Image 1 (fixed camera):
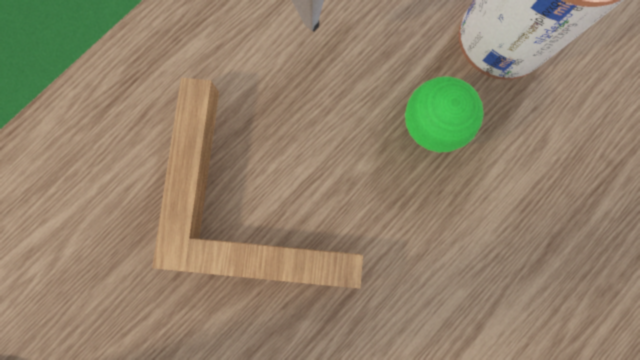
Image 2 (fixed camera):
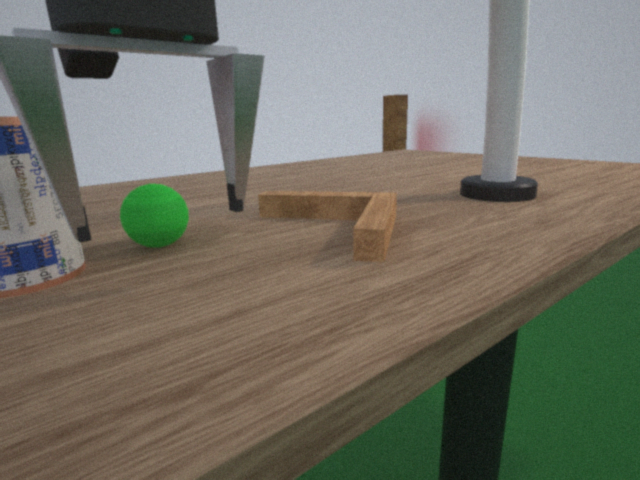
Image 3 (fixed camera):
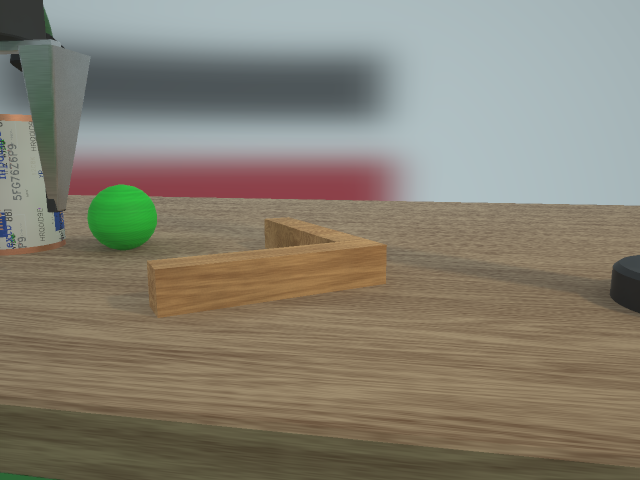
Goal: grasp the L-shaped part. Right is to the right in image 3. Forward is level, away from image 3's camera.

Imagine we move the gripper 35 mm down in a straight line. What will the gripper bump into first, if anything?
Nothing
